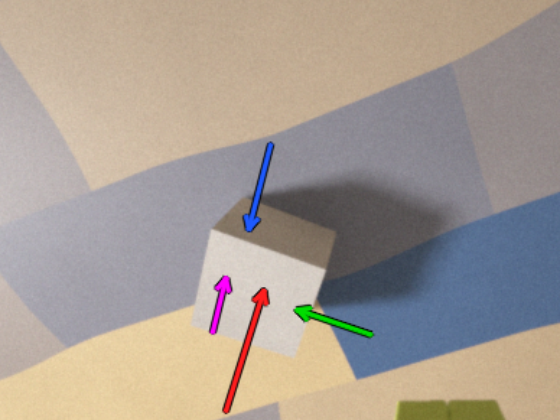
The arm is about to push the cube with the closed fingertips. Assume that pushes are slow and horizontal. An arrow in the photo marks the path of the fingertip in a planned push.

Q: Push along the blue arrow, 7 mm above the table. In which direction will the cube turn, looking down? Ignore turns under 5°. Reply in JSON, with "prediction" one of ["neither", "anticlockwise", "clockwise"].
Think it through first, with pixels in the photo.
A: The push goes from (270, 144) to (249, 229).
In the photo, it goes mostly down.
The center of mass is at (268, 275). Projected to the push's height, it's at (274, 264).
The push's line passes left of the center of mass.
Pushing down, left of the center of mass, turns it counterclockwise.
Answer: {"prediction": "anticlockwise"}
